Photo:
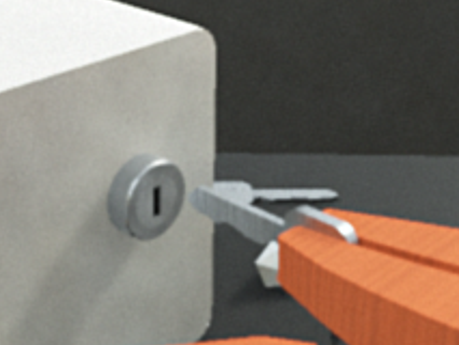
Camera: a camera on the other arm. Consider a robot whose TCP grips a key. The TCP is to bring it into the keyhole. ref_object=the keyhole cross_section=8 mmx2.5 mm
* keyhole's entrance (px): (156, 201)
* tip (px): (191, 196)
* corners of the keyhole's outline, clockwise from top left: (152, 188), (160, 185), (160, 214), (153, 217)
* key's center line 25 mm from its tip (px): (268, 230)
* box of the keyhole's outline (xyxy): [152, 185, 160, 217]
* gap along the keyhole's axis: 8 mm
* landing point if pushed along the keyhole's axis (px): (169, 186)
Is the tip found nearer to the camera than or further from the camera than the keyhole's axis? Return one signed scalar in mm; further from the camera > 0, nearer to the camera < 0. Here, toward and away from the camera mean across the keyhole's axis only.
+2
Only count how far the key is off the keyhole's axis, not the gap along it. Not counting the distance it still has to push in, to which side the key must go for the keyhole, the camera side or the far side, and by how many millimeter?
To the camera side, 2 mm.
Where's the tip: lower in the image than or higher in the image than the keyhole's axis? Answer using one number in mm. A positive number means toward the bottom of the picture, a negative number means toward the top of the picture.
-5
